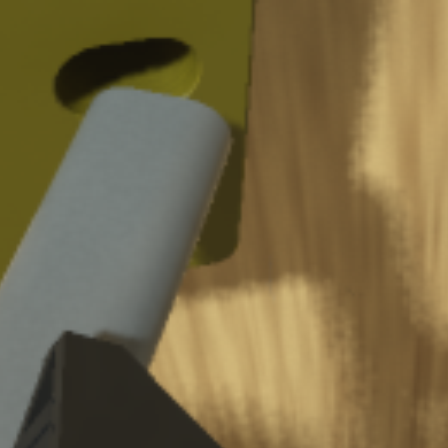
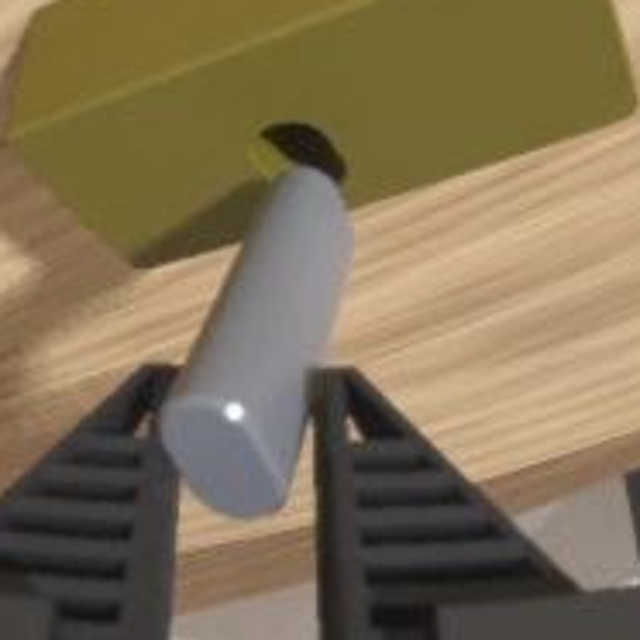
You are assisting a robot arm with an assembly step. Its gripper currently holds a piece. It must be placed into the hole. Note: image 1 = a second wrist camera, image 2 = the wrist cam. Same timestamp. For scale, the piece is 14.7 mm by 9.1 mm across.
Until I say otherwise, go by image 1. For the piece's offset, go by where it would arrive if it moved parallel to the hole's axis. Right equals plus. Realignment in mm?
-2.0 mm
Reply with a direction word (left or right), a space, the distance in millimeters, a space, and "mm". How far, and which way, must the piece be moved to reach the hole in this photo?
left 2.0 mm
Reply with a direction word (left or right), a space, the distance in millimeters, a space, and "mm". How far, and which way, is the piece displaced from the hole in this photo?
right 2.0 mm
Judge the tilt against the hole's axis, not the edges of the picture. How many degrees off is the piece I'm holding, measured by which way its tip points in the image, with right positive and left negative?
28°
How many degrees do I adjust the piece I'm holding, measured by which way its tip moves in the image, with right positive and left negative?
-28°
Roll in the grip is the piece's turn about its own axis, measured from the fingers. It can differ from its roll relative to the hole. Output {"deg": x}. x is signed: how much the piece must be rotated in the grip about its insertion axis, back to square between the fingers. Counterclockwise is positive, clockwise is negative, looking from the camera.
{"deg": -26}
